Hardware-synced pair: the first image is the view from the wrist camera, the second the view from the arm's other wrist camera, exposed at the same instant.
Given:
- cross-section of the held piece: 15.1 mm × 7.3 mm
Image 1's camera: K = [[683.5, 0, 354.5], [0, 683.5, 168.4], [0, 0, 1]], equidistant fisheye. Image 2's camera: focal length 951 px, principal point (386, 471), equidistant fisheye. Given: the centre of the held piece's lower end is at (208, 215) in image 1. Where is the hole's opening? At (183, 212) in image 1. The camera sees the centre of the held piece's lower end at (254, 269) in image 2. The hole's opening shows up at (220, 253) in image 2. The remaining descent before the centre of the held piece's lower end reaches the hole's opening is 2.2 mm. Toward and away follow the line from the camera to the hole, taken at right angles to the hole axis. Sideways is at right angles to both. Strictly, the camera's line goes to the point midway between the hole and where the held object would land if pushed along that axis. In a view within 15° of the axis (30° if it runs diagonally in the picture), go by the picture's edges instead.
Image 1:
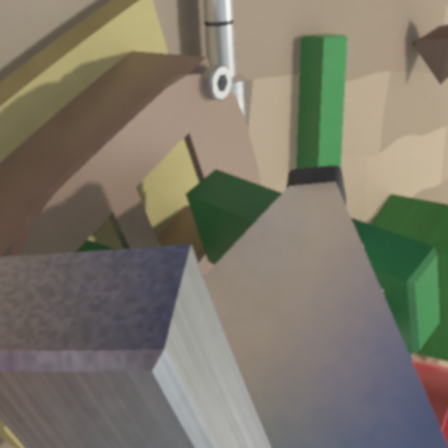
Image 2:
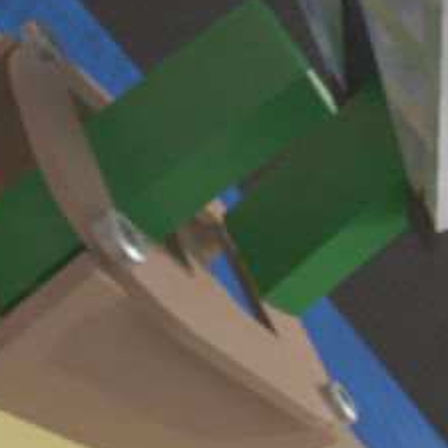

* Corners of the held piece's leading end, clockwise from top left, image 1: (186, 193), (210, 173), (229, 235), (207, 255)
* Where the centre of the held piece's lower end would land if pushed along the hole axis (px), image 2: (240, 279)
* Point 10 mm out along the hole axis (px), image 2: (285, 206)
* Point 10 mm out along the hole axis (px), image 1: (232, 224)
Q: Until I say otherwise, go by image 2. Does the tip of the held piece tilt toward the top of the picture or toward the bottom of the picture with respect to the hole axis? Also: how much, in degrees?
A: 6° down
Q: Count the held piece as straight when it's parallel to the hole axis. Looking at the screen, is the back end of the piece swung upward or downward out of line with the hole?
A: upward
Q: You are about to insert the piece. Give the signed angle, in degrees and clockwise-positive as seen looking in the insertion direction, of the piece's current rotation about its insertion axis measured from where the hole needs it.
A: +2°
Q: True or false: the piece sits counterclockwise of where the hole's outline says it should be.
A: False.
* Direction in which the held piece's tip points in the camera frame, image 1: [-0.82, -0.26, 0.50]
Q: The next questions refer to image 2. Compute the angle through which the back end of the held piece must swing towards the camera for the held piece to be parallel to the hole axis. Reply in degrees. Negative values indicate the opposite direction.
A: -7
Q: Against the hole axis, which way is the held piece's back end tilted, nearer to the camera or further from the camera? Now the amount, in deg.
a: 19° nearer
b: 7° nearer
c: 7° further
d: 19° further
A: b
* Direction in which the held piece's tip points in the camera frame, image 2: [-0.75, 0.57, 0.34]
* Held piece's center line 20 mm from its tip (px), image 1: (301, 254)
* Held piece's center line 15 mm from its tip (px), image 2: (343, 191)
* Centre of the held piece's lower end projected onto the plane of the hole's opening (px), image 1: (198, 212)
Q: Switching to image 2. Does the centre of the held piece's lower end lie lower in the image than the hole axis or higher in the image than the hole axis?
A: Lower
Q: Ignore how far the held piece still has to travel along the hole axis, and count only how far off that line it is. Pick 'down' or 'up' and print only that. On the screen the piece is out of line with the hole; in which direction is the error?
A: down
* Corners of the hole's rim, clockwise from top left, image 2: (162, 169), (219, 220), (280, 340), (221, 293)
